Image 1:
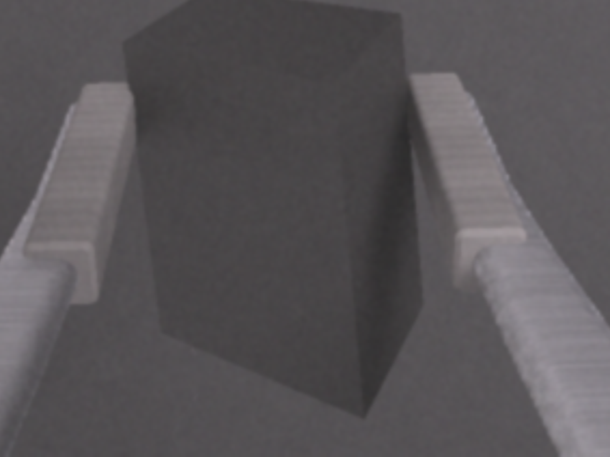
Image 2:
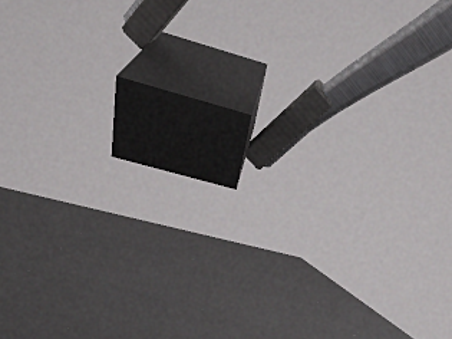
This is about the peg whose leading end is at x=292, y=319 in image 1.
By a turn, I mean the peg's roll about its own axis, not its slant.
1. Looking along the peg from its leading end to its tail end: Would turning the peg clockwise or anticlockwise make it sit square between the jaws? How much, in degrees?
31.8° clockwise

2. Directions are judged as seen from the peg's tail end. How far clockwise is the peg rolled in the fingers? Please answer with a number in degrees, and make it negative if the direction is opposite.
31.8

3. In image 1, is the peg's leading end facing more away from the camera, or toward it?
away

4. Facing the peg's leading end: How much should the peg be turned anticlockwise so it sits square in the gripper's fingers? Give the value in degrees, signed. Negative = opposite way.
-31.8
